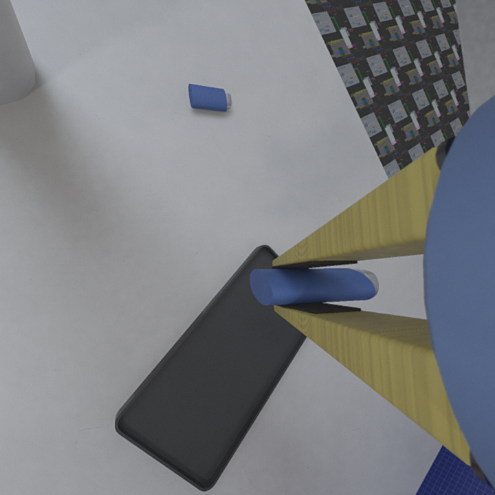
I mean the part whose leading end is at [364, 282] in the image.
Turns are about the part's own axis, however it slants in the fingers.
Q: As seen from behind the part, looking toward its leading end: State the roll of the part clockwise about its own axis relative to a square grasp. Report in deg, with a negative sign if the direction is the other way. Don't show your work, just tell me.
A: +13
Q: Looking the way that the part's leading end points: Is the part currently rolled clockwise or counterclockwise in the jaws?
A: Clockwise
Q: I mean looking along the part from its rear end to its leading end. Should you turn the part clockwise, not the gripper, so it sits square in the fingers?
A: No
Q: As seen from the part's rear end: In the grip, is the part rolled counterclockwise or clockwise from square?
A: Clockwise
